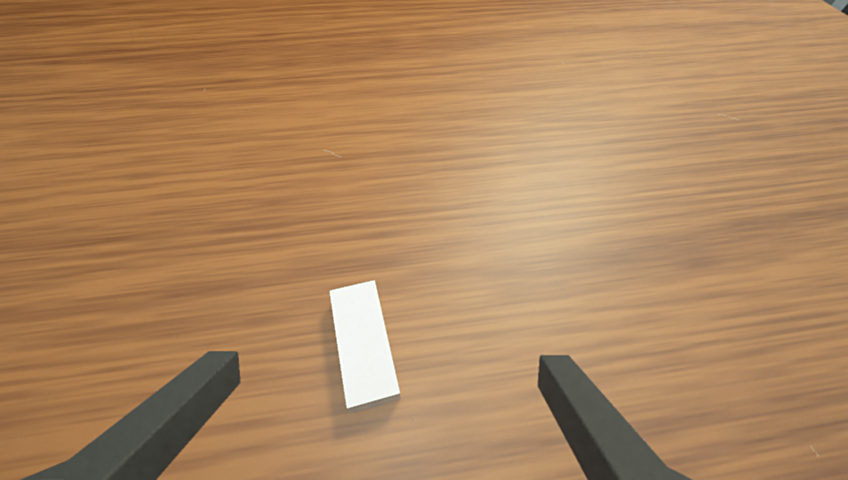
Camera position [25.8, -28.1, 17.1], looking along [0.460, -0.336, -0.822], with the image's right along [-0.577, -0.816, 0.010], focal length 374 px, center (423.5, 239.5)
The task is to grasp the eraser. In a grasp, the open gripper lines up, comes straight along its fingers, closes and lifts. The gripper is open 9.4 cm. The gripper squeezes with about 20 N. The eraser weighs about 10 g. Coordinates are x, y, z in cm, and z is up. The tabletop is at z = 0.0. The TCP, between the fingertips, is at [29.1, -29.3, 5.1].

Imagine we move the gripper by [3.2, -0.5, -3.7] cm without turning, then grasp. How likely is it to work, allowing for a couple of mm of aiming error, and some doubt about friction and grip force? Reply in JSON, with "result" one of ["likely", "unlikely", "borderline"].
{"result": "likely"}

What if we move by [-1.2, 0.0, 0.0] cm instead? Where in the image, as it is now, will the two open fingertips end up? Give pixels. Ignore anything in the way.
[253, 401] and [567, 405]

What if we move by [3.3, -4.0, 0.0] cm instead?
[310, 237] and [551, 240]

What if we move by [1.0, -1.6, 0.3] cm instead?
[272, 312] and [552, 315]

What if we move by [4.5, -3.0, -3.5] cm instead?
[297, 272] and [495, 275]

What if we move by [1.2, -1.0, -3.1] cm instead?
[284, 351] and [515, 354]

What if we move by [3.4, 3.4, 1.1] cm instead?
[73, 328] and [386, 332]
